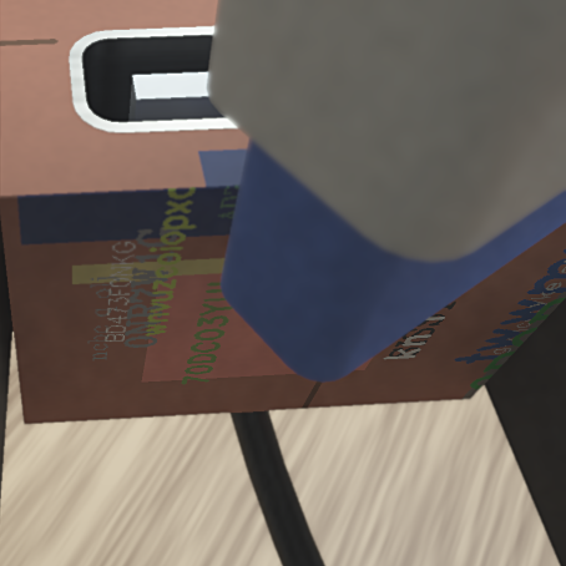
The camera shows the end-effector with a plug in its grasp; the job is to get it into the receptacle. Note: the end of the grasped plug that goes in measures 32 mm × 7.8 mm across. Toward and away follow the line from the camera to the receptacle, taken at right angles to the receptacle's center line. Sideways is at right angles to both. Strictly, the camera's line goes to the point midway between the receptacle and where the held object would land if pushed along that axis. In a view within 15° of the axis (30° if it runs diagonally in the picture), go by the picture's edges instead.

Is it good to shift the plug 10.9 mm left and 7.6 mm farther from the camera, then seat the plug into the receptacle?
No. Swing the plug's rear end 3° right, pivoting on its leading end. Twist it 29° clockwise, as seen from its rear end. Then make that move, and slide it straight in.
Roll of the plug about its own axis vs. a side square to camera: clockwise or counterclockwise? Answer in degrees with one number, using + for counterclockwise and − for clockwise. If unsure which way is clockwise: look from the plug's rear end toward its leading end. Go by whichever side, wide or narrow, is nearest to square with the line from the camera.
-20
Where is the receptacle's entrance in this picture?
x=324, y=70
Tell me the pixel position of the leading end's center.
x=474, y=197
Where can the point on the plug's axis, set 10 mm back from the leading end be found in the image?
x=556, y=52
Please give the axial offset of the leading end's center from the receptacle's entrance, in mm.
1.4 mm
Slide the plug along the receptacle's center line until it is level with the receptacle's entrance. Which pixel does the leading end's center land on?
x=464, y=212
